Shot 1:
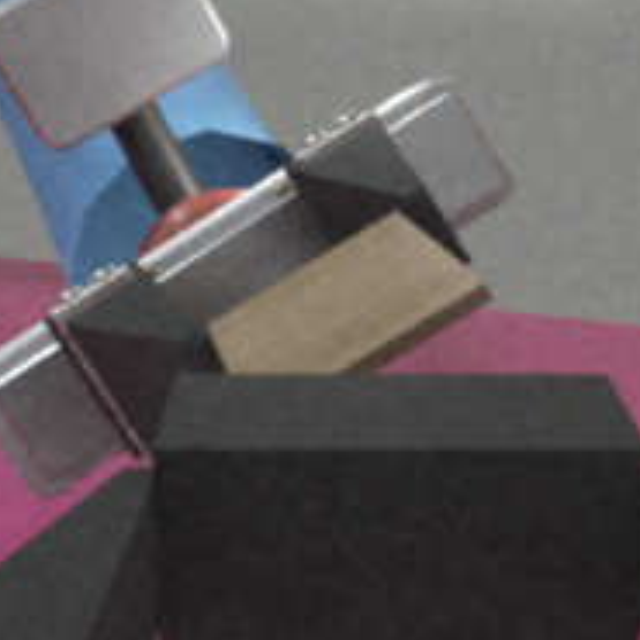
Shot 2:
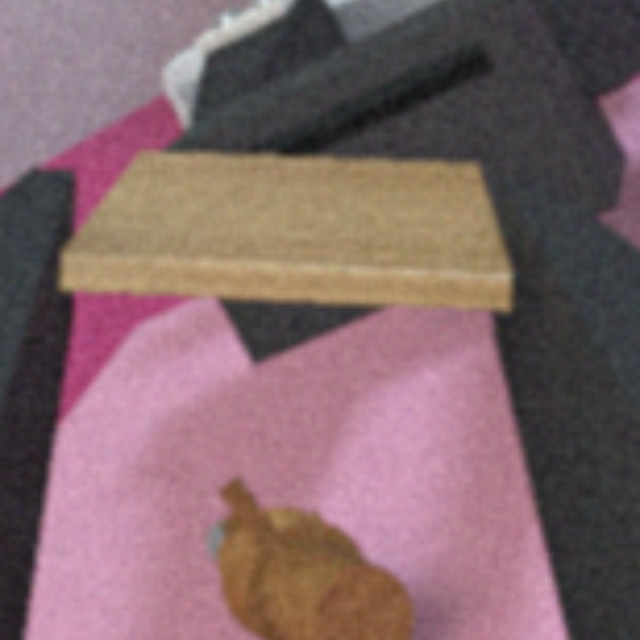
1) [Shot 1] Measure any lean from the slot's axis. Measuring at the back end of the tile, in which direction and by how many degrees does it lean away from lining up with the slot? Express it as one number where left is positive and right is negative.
+12°

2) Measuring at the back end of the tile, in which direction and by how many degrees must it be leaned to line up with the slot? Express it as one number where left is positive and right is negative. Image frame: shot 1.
-12°
